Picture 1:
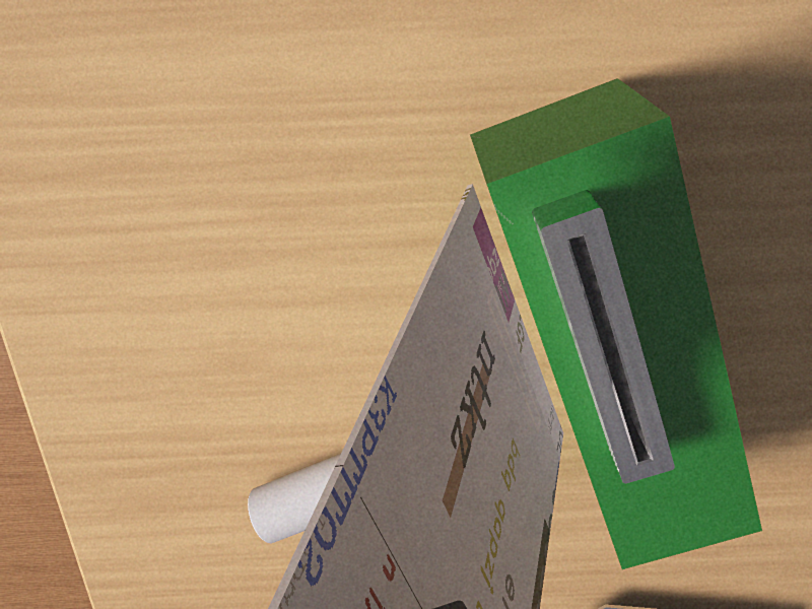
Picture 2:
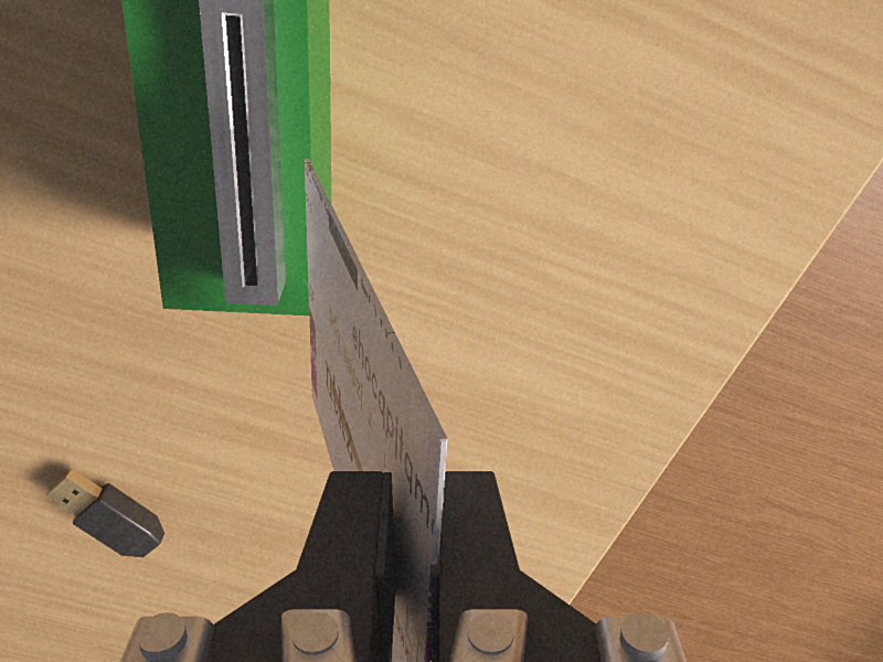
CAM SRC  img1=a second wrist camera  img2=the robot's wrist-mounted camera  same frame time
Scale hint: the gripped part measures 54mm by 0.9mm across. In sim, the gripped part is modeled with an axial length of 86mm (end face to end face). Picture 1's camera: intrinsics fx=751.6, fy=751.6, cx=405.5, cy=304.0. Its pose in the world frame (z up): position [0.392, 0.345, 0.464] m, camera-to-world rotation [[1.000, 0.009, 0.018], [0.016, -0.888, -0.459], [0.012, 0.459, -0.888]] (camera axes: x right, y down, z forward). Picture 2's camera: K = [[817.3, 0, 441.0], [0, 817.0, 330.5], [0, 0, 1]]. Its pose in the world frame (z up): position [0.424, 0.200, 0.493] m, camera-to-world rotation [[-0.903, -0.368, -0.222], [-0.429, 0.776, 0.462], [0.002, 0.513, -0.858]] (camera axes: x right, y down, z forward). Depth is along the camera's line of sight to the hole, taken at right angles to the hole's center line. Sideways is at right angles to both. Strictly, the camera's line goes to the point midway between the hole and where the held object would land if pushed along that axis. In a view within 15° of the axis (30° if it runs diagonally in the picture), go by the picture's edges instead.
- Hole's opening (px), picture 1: (613, 359)
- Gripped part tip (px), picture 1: (519, 319)
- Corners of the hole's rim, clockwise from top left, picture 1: (569, 241), (584, 236), (651, 460), (638, 463)
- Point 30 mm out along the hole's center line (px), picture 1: (660, 454)
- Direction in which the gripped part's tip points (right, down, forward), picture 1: [0.26, -0.54, 0.80]
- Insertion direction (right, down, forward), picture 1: [-0.01, -0.46, 0.89]
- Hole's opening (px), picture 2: (242, 163)
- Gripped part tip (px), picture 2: (310, 287)
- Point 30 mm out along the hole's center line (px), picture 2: (205, 223)
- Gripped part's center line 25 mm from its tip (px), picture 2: (333, 351)
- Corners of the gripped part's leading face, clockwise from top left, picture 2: (304, 166), (309, 166), (315, 390), (311, 391)
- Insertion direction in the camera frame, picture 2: [0.00, -0.51, 0.86]
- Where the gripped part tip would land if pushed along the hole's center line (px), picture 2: (317, 264)
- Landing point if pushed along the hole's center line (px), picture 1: (511, 292)
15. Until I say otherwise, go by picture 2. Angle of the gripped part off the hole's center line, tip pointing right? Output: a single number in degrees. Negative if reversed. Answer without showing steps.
-16
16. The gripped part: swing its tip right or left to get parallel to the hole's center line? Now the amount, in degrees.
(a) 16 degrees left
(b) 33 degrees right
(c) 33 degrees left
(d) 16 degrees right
d
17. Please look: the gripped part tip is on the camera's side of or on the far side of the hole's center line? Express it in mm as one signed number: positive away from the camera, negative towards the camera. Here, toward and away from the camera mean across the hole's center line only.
+14.3
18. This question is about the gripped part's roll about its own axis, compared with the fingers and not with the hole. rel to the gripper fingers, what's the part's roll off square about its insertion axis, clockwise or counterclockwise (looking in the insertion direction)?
clockwise
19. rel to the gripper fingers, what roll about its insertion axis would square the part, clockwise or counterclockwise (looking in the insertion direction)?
counterclockwise
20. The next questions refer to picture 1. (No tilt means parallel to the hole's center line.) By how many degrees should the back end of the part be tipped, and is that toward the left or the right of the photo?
17°, toward the right.
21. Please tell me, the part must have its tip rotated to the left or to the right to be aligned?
To the left.
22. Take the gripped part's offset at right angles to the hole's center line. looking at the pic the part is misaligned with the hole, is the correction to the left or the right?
to the right
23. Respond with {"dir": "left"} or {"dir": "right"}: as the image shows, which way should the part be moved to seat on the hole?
{"dir": "right"}
